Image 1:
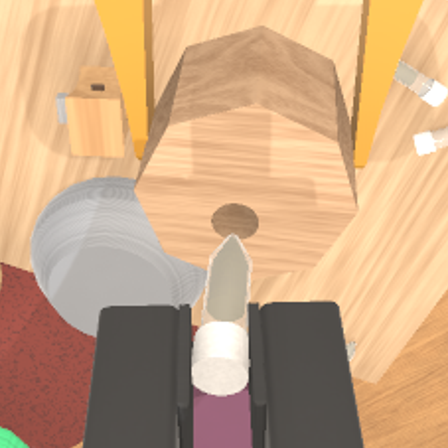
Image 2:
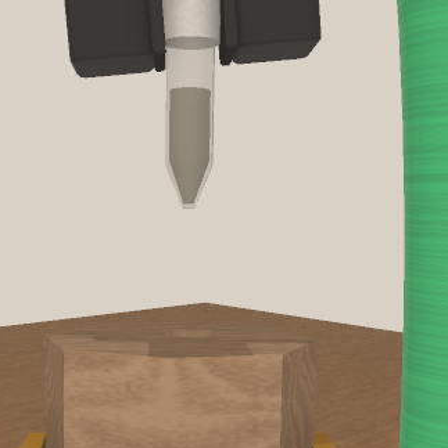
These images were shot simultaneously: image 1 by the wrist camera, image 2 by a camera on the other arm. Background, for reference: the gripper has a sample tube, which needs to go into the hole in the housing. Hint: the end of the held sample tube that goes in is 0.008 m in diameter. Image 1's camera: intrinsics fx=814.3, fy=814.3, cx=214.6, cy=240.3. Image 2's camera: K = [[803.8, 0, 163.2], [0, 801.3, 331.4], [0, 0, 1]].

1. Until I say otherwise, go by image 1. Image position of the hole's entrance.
(235, 222)
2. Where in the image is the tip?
(233, 237)
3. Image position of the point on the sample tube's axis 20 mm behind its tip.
(225, 310)
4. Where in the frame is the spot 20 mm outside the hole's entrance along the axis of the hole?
(229, 282)
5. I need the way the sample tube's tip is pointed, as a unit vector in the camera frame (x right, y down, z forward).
[0.08, -0.65, 0.76]
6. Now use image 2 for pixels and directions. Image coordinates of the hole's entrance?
(190, 333)
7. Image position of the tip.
(188, 208)
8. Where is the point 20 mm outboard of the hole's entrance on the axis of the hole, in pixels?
(191, 228)
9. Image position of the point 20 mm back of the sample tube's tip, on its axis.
(190, 88)
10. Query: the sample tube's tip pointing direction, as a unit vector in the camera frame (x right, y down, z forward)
[-0.01, 0.99, 0.13]
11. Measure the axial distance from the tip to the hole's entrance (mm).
23.4
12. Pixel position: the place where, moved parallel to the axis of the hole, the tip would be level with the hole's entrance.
(186, 344)
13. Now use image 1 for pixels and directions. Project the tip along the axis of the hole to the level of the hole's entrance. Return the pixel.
(240, 168)
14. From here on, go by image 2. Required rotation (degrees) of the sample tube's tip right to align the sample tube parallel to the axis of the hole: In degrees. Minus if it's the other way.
0
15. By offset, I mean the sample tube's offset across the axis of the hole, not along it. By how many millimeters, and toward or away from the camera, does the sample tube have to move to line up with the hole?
15.2 mm away from the camera.
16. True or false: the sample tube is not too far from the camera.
True
